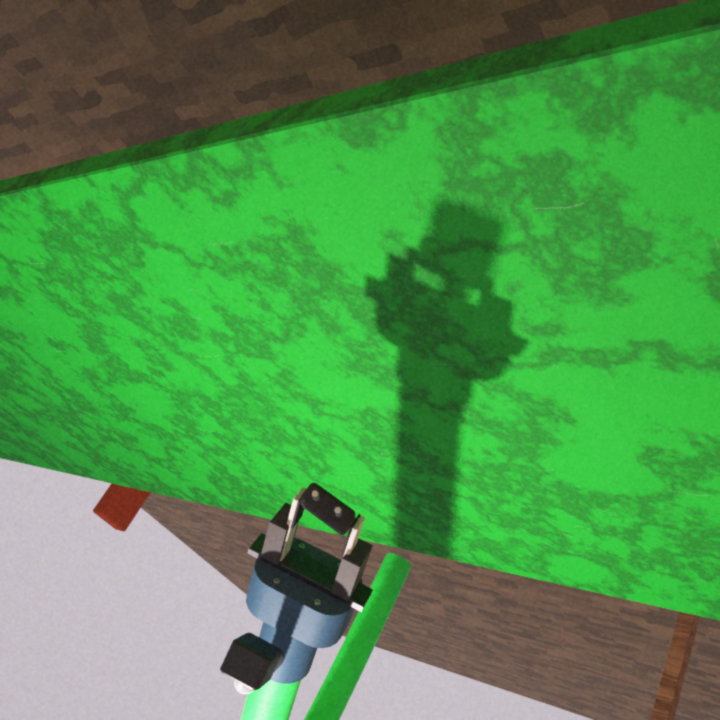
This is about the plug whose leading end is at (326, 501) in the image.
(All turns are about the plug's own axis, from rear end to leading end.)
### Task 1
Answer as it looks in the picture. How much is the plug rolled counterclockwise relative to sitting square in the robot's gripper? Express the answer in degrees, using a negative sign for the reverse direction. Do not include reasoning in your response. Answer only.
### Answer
-9
